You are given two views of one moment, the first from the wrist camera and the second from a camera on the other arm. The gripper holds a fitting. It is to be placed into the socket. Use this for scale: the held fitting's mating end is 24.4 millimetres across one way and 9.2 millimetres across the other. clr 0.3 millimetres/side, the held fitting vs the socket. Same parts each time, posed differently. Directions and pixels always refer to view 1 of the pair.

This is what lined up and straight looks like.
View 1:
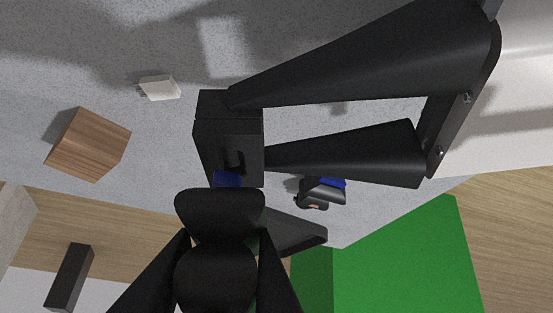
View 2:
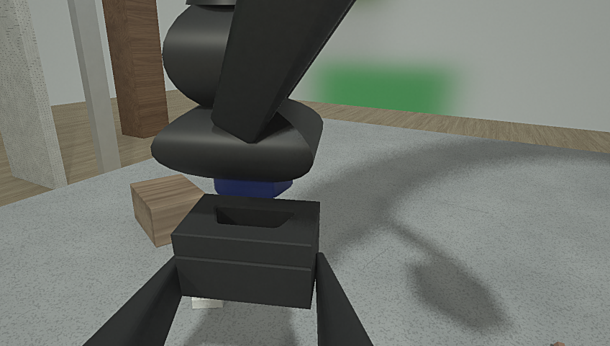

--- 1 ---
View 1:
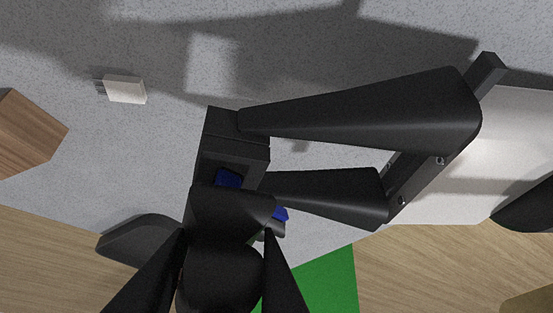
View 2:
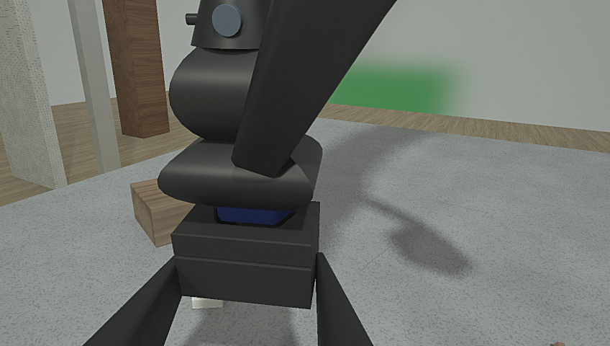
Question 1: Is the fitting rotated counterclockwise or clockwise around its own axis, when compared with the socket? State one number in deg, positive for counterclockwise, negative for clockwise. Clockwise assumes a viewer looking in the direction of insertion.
0.0
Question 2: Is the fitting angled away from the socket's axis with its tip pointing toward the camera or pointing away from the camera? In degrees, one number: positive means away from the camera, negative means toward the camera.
0.0
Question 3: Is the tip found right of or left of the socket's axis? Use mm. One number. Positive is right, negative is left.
-0.2
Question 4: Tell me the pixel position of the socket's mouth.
[225, 187]
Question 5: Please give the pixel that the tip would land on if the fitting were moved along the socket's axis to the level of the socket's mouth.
[225, 186]
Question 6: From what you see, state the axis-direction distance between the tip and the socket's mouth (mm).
0.2 mm
